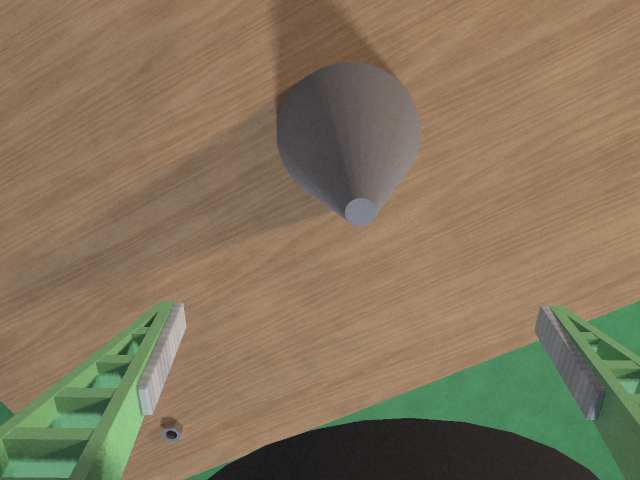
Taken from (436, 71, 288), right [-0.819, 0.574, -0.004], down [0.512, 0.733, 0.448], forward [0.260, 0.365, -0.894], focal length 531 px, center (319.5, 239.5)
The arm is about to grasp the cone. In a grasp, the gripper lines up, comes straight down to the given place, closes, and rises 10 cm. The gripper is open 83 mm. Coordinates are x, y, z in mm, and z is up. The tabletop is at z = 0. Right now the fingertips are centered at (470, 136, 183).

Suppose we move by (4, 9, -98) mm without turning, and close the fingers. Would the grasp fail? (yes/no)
no

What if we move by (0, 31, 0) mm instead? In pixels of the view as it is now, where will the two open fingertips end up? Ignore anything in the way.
(266, 397) and (587, 400)

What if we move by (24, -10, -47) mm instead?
(142, 244) and (401, 247)

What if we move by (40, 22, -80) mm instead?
(193, 283) and (397, 285)

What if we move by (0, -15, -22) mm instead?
(166, 226) and (481, 229)

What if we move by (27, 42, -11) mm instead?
(218, 431) and (496, 434)

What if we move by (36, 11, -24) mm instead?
(138, 348) and (413, 351)
